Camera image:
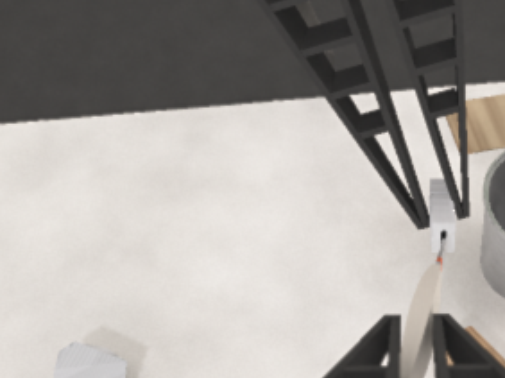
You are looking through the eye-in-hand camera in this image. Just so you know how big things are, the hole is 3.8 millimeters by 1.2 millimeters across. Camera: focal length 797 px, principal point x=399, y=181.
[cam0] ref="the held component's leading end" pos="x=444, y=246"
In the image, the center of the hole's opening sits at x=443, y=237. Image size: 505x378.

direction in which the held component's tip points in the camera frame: [0.18, -0.38, 0.91]
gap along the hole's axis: 5.4 mm
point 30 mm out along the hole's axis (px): x=450, y=317
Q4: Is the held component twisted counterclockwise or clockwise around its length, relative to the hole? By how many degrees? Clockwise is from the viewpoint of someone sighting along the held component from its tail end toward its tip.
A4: Can't tell exactly from this view: probably between 15.0 degrees clockwise and 16.0 degrees counterclockwise. A closer look or another angle would help.
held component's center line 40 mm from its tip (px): x=414, y=353
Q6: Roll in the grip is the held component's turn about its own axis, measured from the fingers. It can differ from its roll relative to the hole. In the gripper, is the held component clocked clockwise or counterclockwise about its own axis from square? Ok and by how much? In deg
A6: Can't tell exactly from this view: somewhere between 11.0 degrees clockwise and 19.0 degrees counterclockwise. A closer look or another angle would help.
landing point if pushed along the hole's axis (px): x=443, y=233
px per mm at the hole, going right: 4.5
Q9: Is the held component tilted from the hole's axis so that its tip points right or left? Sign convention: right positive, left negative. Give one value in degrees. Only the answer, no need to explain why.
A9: 9.4
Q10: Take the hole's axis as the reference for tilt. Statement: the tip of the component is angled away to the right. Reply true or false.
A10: true
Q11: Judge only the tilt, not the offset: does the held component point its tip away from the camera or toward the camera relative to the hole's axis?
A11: away
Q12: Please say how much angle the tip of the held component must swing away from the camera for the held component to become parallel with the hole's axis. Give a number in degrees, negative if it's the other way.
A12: -4.1
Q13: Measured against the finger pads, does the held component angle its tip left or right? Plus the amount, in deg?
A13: right, 9.7 degrees
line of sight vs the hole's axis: 29.9 degrees
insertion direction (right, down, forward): [0.01, -0.43, 0.90]
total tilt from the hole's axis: 10.2 degrees
